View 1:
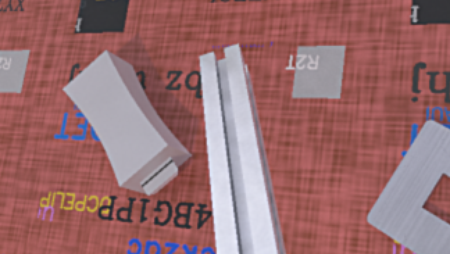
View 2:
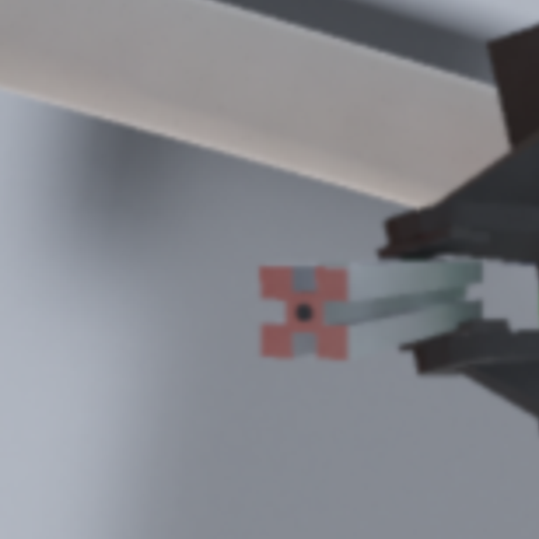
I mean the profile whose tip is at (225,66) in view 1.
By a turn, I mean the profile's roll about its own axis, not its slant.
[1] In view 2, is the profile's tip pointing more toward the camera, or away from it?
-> Toward
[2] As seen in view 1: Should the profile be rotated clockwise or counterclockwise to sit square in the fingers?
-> Clockwise
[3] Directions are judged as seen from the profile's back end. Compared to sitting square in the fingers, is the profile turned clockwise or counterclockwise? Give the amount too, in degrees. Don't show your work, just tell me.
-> Counterclockwise, 15°
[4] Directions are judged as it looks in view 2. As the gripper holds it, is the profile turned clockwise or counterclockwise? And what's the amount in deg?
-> Clockwise, 15°
